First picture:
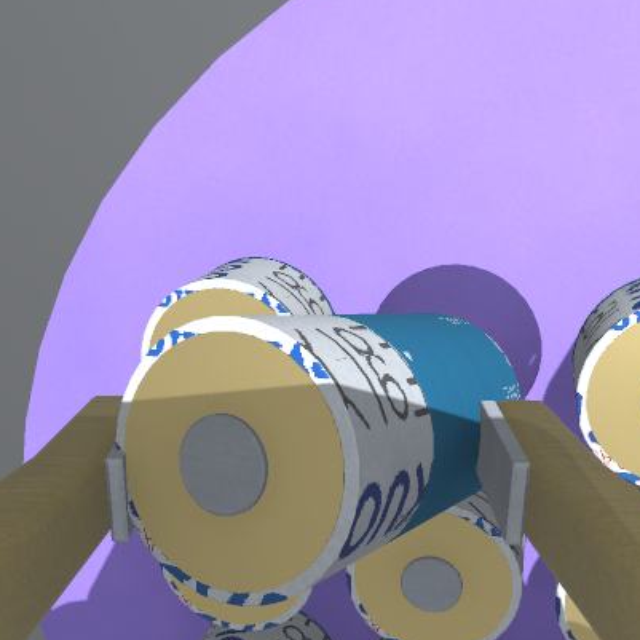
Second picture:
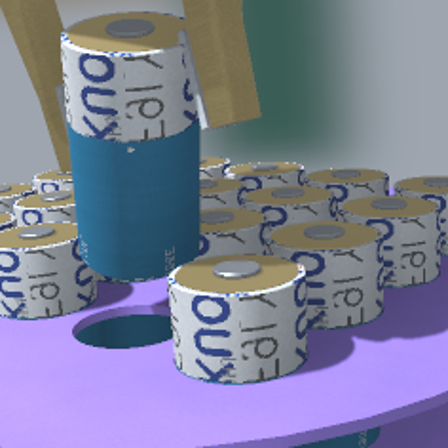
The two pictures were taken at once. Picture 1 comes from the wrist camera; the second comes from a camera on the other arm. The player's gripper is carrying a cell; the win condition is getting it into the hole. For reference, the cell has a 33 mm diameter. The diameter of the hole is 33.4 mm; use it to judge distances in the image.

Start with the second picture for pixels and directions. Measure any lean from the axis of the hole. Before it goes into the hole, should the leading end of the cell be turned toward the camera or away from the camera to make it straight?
toward
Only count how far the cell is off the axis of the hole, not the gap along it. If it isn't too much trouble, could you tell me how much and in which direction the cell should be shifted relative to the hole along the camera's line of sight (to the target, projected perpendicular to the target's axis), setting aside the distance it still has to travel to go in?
2 mm toward the camera
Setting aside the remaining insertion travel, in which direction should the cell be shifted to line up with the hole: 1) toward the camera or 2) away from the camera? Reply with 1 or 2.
1
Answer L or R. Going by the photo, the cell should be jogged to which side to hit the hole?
L
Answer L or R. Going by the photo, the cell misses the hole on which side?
R
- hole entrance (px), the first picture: (453, 350)
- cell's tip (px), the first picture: (429, 408)
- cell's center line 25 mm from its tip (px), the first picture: (366, 425)
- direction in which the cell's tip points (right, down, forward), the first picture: [0.47, -0.12, 0.87]
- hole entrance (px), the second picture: (131, 325)
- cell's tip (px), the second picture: (139, 246)
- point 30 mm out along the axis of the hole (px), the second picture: (120, 220)
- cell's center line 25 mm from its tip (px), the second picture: (135, 164)
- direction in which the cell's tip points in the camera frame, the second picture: [0.01, 0.81, 0.58]
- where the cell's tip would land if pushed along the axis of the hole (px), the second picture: (146, 321)
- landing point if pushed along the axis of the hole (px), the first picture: (443, 372)
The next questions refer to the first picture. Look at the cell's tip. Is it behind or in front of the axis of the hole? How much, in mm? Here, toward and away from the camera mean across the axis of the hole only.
5 mm behind
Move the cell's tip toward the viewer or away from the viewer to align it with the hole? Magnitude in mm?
5 mm toward
